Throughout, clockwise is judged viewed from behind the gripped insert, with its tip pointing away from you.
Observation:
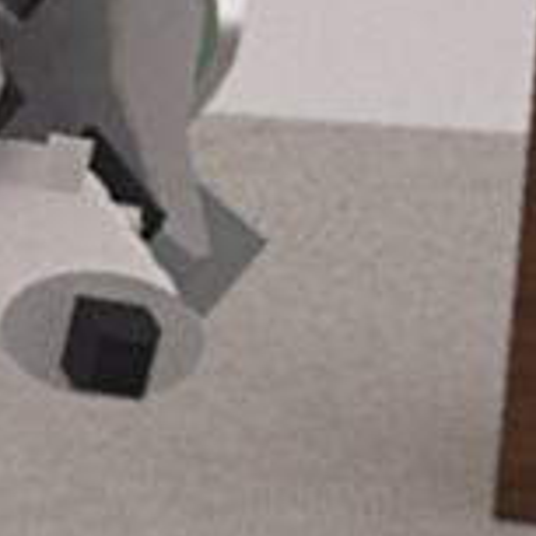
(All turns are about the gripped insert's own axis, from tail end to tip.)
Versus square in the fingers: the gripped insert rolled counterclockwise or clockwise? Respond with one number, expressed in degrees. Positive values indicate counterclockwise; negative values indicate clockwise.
-28
